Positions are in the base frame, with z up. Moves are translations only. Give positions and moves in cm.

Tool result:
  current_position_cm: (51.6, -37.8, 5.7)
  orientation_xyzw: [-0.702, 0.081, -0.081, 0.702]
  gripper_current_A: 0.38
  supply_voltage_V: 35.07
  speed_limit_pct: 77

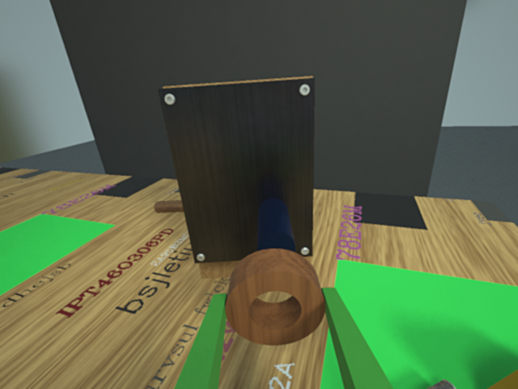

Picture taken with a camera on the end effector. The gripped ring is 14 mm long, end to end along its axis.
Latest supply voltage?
35.07 V
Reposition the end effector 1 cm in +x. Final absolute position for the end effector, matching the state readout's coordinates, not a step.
(52.6, -37.8, 5.7)
